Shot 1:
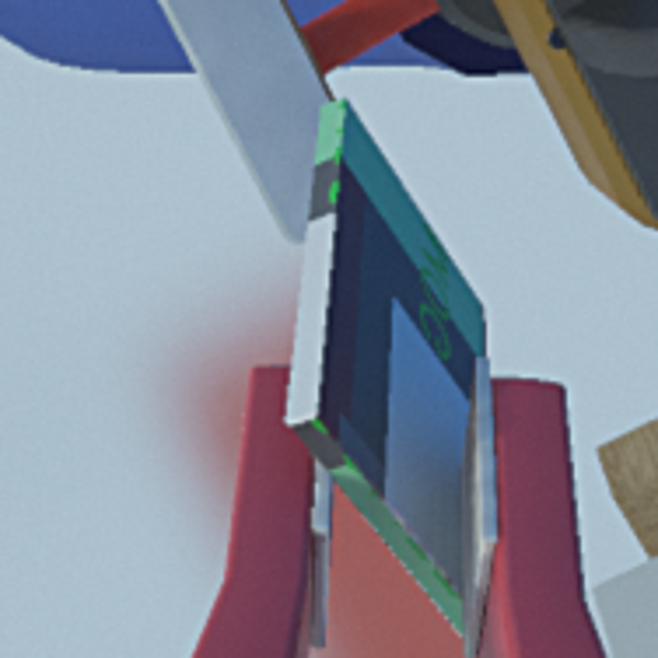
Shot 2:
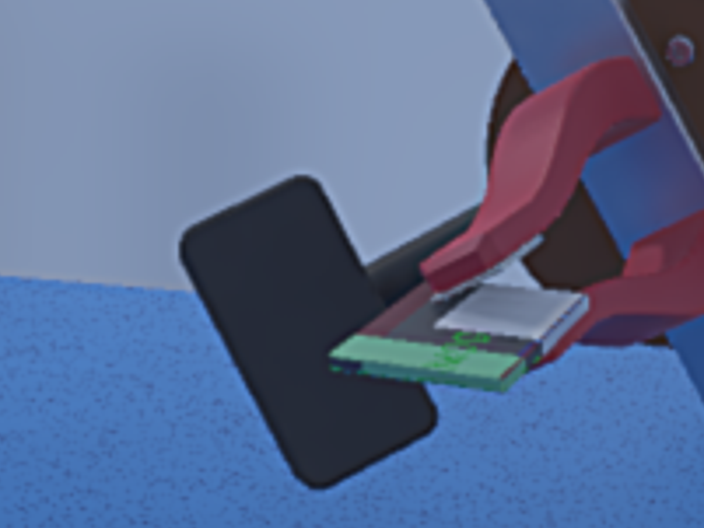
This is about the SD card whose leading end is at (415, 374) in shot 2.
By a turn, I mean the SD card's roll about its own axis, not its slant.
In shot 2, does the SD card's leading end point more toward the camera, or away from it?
Toward
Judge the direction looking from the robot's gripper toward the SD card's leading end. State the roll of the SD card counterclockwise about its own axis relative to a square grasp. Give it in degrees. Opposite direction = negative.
31
